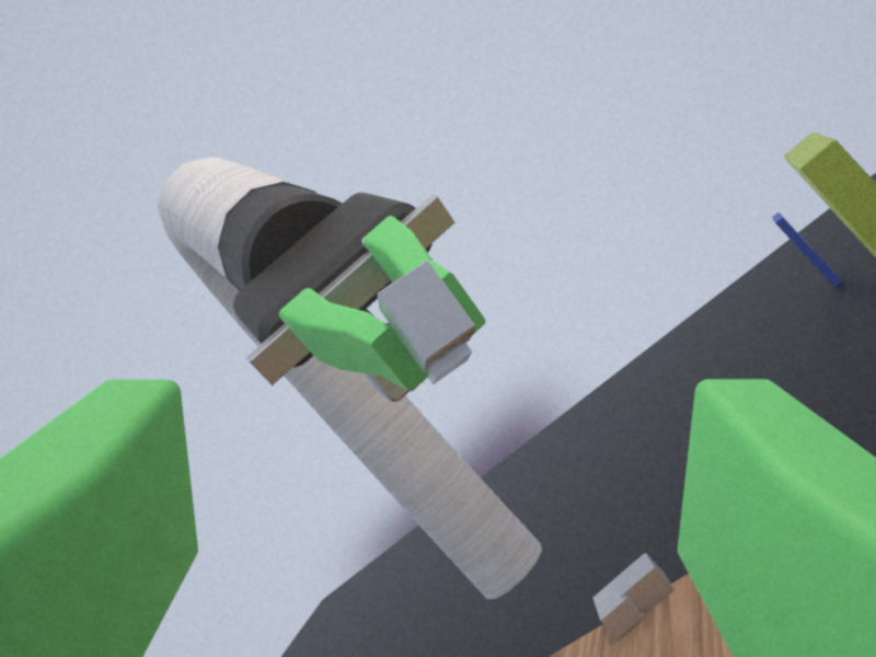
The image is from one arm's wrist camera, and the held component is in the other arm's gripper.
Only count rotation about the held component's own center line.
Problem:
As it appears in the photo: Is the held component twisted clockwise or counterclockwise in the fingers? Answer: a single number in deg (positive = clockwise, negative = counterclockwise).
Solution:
8
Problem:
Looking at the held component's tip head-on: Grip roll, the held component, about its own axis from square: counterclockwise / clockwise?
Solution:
clockwise
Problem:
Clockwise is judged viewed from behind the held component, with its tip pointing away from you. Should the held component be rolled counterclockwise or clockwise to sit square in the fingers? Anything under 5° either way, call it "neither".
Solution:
clockwise
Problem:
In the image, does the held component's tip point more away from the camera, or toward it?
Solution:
toward
